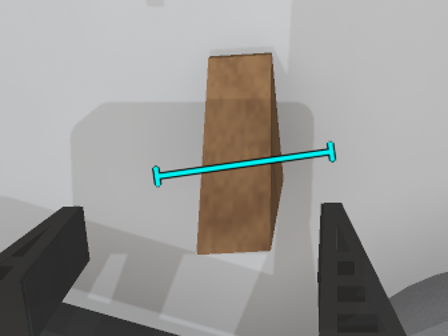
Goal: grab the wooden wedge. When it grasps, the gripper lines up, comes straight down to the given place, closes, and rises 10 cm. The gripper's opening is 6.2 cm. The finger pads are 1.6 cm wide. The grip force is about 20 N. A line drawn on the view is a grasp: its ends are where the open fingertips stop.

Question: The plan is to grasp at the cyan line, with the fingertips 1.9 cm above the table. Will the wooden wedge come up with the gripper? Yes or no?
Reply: Yes
